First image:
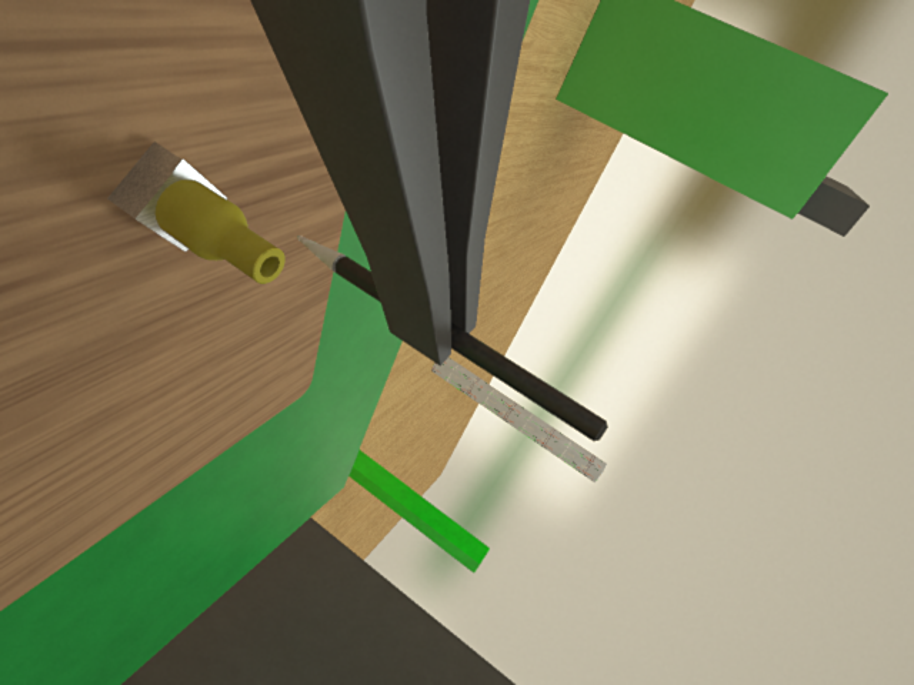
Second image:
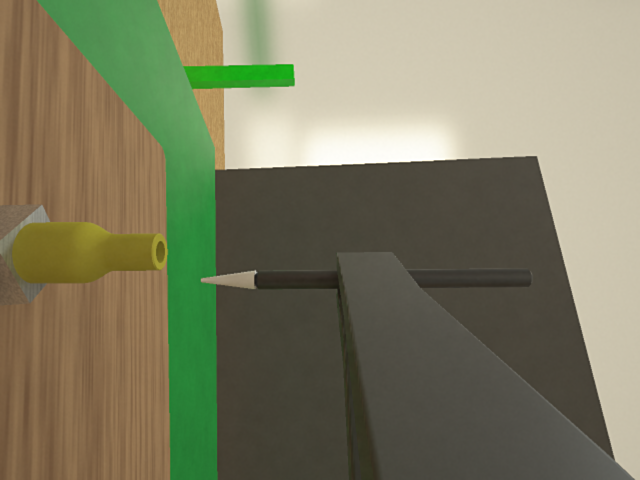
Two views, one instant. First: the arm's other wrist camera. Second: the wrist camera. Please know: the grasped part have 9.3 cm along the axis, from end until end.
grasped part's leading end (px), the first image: (298, 237)
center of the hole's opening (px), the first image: (270, 266)
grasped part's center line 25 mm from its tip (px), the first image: (367, 281)
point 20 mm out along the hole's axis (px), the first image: (313, 296)
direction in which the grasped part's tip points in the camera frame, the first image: [-0.80, -0.51, 0.32]
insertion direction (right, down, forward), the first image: [-0.80, -0.51, 0.32]
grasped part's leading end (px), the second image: (201, 280)
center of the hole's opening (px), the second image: (160, 252)
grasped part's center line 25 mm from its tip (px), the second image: (290, 279)
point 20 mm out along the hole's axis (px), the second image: (217, 251)
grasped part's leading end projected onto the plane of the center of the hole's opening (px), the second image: (121, 280)
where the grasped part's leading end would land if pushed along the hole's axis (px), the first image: (241, 200)
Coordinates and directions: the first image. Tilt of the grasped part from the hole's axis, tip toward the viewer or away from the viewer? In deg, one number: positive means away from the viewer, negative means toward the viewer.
0
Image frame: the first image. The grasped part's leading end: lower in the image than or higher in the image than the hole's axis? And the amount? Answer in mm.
11.9 mm higher
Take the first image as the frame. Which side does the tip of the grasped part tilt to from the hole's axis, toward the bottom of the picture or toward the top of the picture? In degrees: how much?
0°
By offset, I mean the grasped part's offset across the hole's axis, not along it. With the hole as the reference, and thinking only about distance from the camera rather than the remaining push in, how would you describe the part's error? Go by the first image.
Closer to the camera than the target
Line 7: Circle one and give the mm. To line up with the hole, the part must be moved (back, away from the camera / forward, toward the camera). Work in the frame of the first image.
Back, away from the camera, 25.9 mm
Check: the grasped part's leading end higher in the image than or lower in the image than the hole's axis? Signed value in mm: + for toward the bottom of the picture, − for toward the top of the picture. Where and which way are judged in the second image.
9.0
